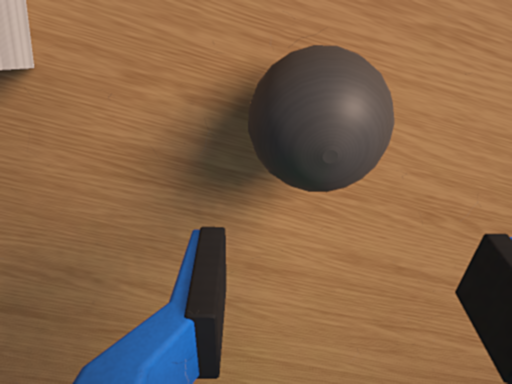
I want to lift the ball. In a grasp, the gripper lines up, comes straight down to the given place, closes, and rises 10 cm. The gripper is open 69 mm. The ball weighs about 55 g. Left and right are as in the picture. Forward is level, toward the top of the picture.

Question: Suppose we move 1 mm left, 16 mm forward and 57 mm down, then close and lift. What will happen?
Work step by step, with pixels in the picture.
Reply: Open fingertips: (232, 122) and (410, 127)
Their height above the table: 33 mm
Way in: clear.
The fingers overlap it by 23 mm from their tips.
Width at the pads: 53 mm
Once gripped, the pads press on it about 10° from head-on.
Weight: about 55 g
Center of mass: (318, 121), 1 mm horizontally from the middle of where it's gripped
The pads can hold that.
Answer: It's held firmly, and lifts cleanly.
